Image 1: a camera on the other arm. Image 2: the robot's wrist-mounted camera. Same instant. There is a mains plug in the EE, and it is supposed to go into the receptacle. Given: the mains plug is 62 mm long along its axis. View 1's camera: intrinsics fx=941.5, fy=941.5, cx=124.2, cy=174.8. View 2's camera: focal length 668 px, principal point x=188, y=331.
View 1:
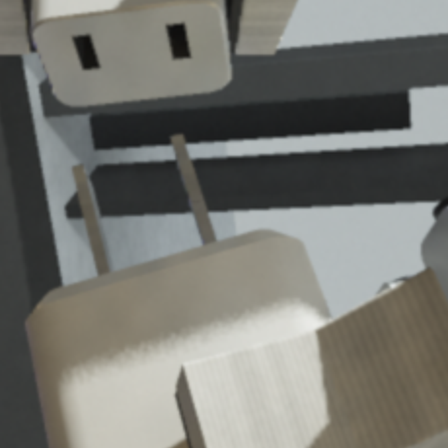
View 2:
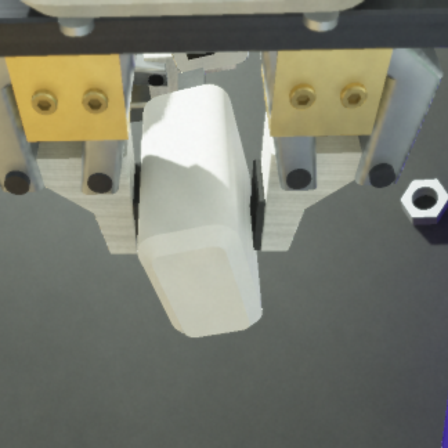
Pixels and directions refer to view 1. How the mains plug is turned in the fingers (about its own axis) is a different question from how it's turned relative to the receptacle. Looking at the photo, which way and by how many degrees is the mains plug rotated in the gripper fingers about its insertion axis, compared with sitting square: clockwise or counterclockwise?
counterclockwise, 14°
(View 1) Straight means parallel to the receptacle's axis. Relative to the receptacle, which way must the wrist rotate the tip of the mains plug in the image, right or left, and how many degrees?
Right, 13 degrees
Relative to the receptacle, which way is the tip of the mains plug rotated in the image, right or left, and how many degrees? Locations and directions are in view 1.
Left, 13 degrees
